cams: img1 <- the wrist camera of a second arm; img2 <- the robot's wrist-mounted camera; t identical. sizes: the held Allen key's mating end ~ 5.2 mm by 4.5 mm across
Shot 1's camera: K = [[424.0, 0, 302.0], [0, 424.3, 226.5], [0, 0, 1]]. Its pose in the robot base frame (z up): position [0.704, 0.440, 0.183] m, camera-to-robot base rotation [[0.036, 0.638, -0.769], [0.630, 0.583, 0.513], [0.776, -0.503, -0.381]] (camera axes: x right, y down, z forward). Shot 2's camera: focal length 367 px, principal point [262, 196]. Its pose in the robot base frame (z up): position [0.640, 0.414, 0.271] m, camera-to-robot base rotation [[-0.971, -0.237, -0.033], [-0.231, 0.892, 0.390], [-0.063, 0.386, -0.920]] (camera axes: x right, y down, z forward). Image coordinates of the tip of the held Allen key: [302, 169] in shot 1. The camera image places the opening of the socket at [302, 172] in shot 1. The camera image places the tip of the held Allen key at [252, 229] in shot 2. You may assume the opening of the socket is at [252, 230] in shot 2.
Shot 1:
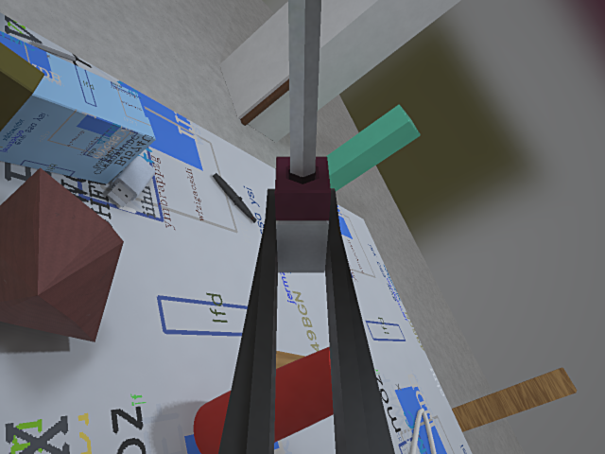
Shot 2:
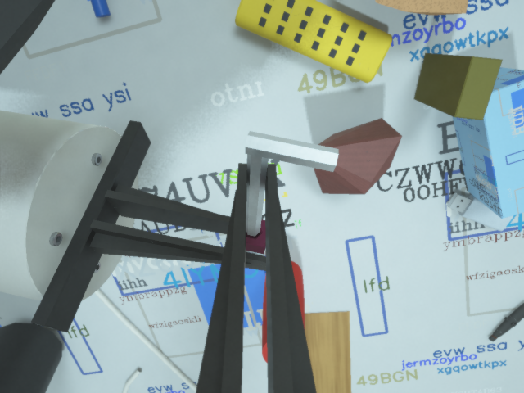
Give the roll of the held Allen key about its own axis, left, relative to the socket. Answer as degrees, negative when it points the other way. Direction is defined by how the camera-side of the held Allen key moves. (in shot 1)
0

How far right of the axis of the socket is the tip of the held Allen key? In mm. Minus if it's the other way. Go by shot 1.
0

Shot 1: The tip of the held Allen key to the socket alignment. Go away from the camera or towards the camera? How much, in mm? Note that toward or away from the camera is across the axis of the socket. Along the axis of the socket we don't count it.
0 mm
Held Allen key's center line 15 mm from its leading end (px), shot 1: [303, 95]
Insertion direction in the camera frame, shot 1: [-0.01, 0.71, 0.70]
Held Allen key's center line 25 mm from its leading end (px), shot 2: [255, 196]
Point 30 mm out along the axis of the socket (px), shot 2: [255, 189]
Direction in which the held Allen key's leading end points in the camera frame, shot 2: [-0.05, 0.46, 0.88]
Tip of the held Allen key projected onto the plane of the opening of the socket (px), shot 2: [252, 230]
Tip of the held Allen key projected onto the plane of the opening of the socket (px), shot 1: [302, 172]
